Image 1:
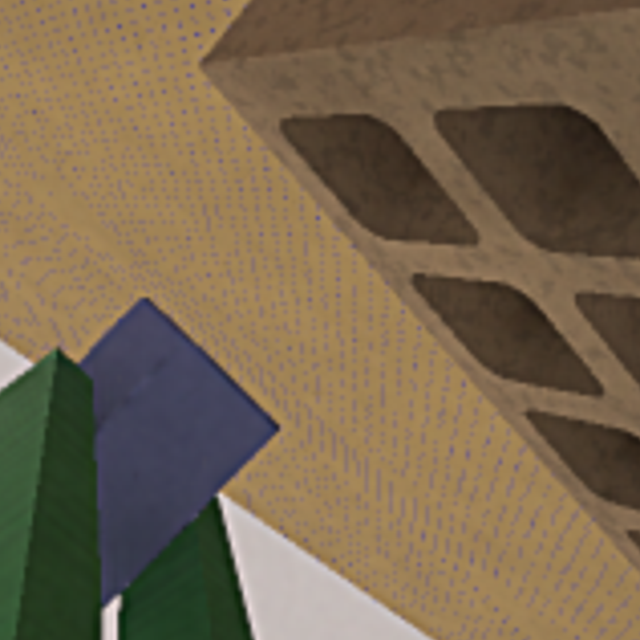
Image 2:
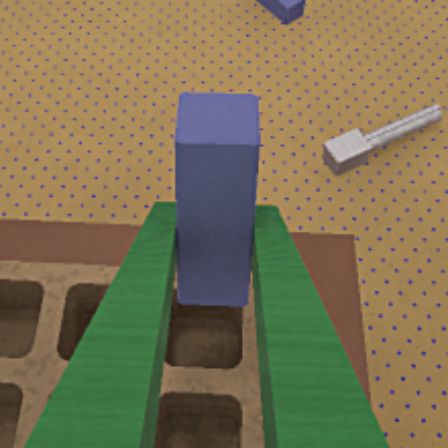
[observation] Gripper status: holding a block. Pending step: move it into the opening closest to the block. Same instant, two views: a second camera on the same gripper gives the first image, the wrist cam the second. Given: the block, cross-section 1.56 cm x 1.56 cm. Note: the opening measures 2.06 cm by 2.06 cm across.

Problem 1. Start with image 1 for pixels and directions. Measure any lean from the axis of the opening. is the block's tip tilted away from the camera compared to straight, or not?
no
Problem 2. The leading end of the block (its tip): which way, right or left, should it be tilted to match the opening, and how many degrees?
Left, 7.0°
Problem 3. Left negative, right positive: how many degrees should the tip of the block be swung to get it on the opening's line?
-7.0°
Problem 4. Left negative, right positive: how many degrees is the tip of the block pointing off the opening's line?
7.0°
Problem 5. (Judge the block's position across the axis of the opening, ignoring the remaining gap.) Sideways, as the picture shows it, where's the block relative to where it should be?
Too far left
